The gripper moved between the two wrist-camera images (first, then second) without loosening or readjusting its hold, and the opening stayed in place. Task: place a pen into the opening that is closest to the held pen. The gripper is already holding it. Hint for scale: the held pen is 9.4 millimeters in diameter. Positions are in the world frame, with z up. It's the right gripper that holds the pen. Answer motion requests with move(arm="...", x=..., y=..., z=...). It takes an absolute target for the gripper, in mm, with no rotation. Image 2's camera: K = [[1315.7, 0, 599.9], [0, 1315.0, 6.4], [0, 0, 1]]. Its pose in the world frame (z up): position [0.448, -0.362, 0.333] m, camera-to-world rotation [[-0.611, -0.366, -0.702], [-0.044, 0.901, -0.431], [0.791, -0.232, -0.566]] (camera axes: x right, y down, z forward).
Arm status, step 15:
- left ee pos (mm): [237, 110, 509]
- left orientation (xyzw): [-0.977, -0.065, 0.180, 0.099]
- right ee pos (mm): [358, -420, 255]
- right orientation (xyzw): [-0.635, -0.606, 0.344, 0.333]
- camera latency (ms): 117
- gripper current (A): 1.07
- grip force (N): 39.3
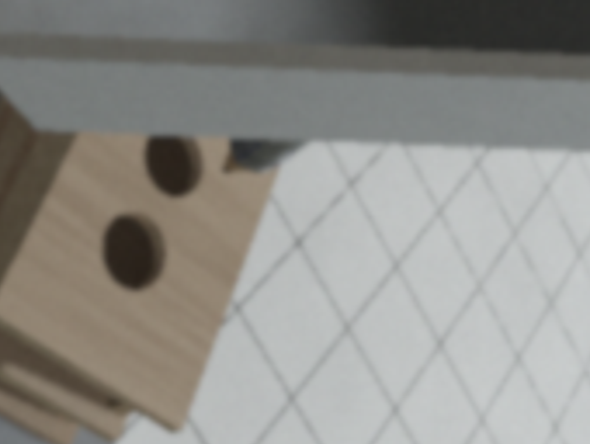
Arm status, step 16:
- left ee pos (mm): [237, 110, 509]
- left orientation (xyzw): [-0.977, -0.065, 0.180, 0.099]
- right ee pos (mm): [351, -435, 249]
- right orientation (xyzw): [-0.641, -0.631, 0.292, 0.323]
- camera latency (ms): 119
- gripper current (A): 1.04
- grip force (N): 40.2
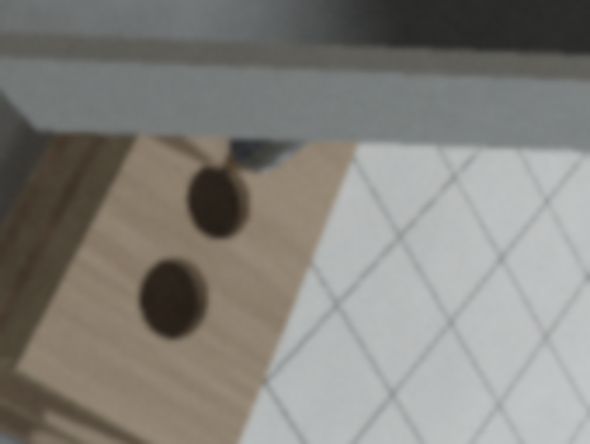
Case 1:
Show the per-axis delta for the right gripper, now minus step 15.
[-7, -15, -6]

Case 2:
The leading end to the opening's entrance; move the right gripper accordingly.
move(arm="right", x=351, y=-430, z=249)

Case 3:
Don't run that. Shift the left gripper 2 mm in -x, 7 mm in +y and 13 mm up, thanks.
move(arm="left", x=235, y=117, z=522)
